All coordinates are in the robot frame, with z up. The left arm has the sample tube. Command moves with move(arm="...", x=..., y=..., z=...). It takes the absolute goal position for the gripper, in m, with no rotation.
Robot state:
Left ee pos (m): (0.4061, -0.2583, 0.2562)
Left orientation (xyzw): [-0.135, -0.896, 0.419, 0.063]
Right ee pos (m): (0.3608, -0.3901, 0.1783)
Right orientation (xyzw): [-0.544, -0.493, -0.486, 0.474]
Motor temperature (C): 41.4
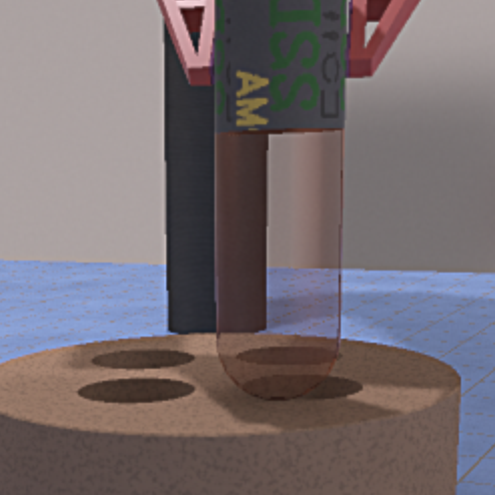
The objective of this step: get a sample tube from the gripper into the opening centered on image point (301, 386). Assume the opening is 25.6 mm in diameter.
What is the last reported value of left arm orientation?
[-0.135, -0.896, 0.419, 0.063]

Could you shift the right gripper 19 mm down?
move(arm="right", x=0.3608, y=-0.3901, z=0.1593)
